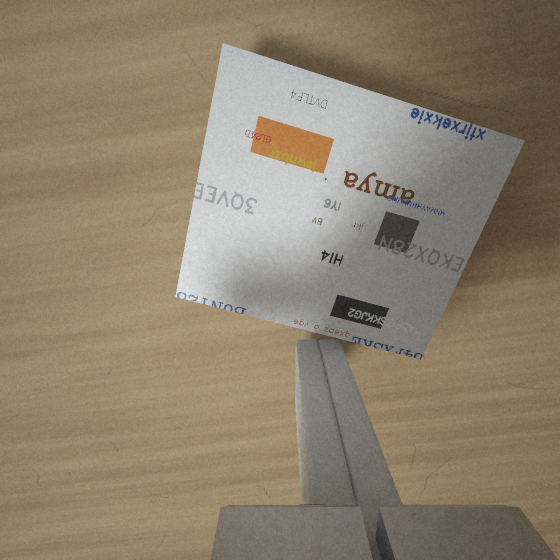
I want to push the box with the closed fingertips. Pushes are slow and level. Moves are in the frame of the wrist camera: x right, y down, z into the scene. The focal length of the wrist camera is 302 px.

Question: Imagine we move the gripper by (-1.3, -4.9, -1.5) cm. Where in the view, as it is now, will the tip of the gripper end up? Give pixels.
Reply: (271, 186)

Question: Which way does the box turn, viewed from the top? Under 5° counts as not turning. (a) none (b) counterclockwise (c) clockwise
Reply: c

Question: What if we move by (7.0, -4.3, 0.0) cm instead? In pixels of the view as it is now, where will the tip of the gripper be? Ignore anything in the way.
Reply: (558, 223)
